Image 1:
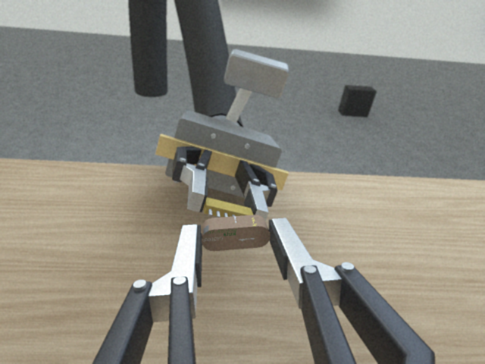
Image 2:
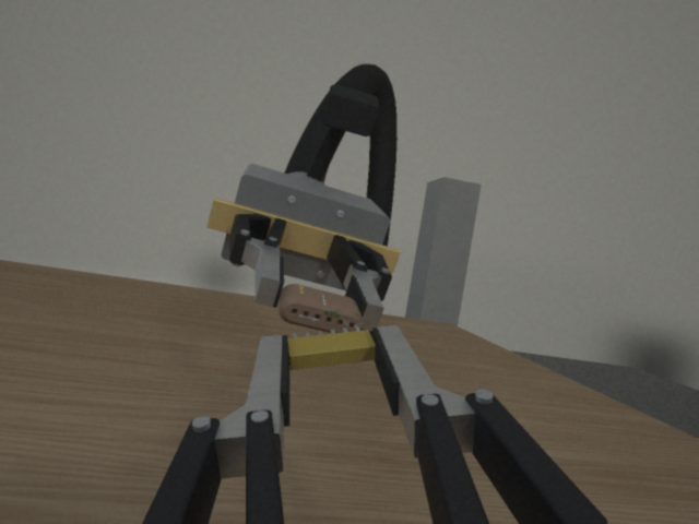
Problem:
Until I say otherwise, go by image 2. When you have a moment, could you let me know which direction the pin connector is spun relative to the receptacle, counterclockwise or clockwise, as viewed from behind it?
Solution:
Counterclockwise
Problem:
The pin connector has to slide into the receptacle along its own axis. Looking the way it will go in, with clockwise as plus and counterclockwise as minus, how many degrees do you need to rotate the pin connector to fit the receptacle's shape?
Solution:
+20°
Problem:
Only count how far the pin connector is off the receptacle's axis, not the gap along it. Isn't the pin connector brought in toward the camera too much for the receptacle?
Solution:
No
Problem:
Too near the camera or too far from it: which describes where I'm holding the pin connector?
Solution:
Too far from it.
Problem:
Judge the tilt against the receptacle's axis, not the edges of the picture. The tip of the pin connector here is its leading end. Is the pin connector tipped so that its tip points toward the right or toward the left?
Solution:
Its tip points toward the left.
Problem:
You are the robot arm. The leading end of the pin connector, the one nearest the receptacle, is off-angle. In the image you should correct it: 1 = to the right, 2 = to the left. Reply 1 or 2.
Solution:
1
